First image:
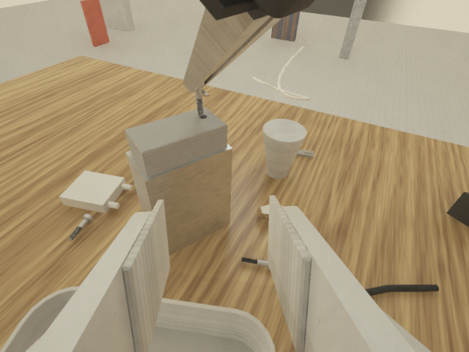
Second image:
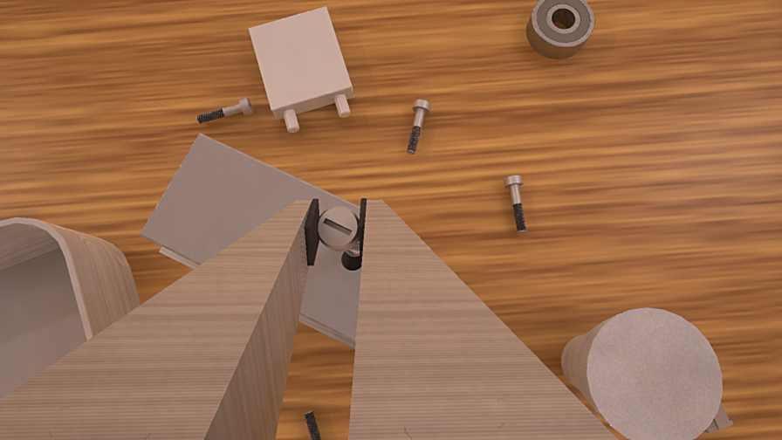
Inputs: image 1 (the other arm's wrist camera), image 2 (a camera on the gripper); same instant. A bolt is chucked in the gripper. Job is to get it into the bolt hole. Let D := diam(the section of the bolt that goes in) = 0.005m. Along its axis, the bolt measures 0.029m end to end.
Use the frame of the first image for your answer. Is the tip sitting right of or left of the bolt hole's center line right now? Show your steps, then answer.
Tip at [200, 114], bolt hole at [203, 116]
Gap along the axis ≈ 0.8 mm
Pushed straight in, it lands at [200, 115]
Its miss has a component of 2.7 px left
Scale that way ≈ 1.28 px/mm
Offset = 2.7 / 1.28 = 2.1 mm
Answer: left

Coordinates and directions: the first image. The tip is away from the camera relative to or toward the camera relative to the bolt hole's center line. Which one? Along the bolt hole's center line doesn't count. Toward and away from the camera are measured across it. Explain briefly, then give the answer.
Tip at [200, 114], bolt hole at [203, 116]
Gap along the axis ≈ 0.8 mm
Pushed straight in, it lands at [200, 115]
Its miss has a component of 1.4 px away from the camera
Scale that way ≈ 0.64 px/mm
Offset = 1.4 / 0.64 = 2.2 mm
Answer: away

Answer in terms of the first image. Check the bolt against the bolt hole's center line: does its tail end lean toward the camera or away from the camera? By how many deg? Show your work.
Tip at [200, 114]
20 mm back along its center line: [198, 90]
If it were straight, that would be at [199, 90]
The difference has a component of 0.4 px toward the camera
At about 0.58 px/mm, that's 0.4 / 0.58 = 0.7 mm
Its tail end leans asin(0.7 / 20) = 2° that way, so its tip points away from the camera
Answer: toward, 2 deg

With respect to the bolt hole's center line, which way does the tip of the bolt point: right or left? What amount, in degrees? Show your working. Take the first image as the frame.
Tip at [200, 114]
20 mm back along its center line: [198, 90]
If it were straight, that would be at [199, 90]
The difference has a component of 0.6 px left
At about 1.37 px/mm, that's 0.6 / 1.37 = 0.4 mm
Its tail end leans asin(0.4 / 20) = 1° that way, so its tip points right
Answer: right, 1 deg
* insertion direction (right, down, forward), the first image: [-0.03, 0.75, 0.66]
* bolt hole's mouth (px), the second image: [352, 259]
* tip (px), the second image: [354, 247]
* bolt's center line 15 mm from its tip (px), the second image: [346, 238]
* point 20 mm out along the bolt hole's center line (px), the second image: [344, 247]
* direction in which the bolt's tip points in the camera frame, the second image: [0.05, 0.21, 0.98]
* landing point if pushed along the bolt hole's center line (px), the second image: [354, 248]

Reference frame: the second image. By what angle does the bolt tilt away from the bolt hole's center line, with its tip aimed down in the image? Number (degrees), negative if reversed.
0
